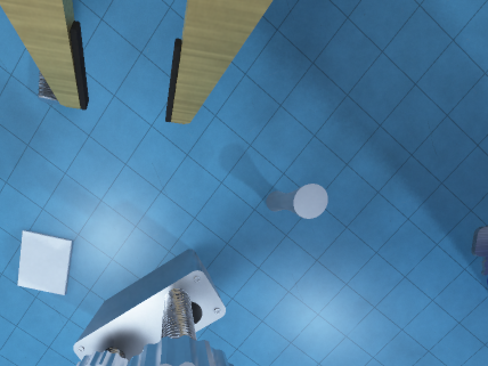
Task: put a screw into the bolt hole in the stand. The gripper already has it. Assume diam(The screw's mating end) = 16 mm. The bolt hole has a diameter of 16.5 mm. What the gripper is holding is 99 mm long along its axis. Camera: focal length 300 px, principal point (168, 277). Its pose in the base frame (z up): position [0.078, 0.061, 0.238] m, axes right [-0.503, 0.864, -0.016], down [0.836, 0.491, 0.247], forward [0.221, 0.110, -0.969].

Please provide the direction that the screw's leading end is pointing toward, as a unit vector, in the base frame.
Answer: [-0.02, -0.01, -1.00]
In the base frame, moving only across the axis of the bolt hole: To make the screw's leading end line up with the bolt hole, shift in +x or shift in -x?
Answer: +x
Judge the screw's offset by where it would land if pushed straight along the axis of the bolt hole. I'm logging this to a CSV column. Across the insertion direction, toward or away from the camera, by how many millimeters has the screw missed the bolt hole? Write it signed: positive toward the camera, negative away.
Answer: 14.1
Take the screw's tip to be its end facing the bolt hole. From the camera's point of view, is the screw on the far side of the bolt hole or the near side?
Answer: The near side
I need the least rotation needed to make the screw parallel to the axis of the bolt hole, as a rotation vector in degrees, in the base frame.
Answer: [1, -1, 0]
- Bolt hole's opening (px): (189, 313)
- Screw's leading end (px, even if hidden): (177, 300)
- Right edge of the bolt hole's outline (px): (202, 312)
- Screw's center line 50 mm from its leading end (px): (178, 339)
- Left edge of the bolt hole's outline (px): (177, 314)
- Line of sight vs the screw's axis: 20°
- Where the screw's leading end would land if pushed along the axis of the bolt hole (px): (176, 293)
